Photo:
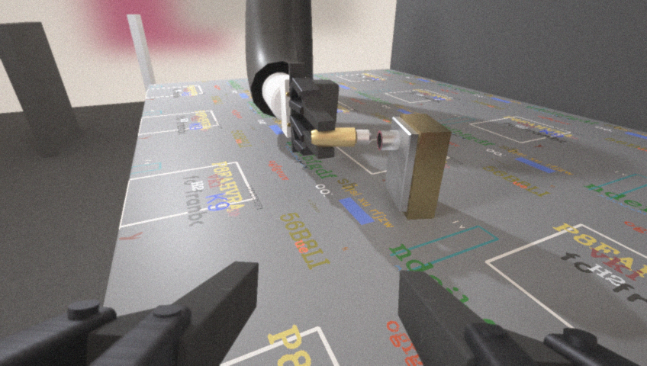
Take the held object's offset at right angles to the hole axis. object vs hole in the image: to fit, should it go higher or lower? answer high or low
low
